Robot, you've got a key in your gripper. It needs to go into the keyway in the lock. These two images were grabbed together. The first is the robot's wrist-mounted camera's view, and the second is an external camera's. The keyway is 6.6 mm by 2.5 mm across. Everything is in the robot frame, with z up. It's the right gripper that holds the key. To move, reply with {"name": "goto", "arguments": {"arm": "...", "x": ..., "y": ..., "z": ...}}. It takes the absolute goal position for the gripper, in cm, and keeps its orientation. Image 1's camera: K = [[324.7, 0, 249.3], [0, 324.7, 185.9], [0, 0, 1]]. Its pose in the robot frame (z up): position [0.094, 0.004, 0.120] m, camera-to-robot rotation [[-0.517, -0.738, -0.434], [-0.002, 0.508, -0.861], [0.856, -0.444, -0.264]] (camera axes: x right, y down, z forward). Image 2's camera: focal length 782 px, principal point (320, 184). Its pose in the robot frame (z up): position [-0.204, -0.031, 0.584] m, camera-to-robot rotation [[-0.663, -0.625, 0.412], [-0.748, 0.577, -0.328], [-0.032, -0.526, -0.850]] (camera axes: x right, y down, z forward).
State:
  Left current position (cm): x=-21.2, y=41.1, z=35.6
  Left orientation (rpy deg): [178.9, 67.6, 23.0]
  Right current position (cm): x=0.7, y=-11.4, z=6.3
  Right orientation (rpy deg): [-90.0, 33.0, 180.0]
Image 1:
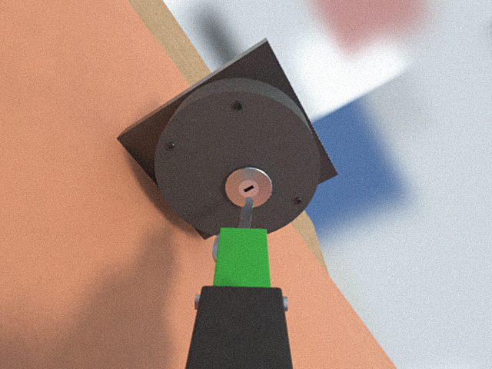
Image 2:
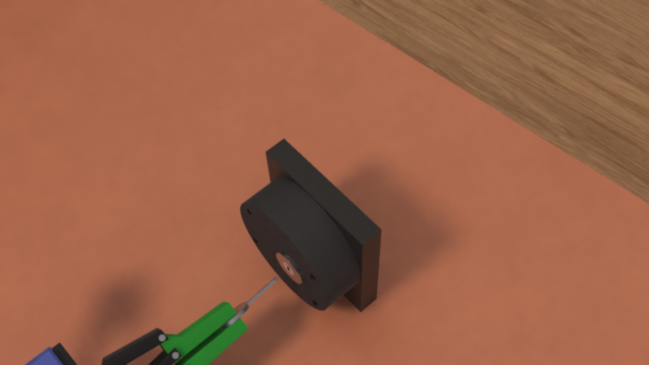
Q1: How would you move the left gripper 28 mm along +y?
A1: {"name": "goto", "arguments": {"arm": "left", "x": -21.2, "y": 43.9, "z": 35.6}}
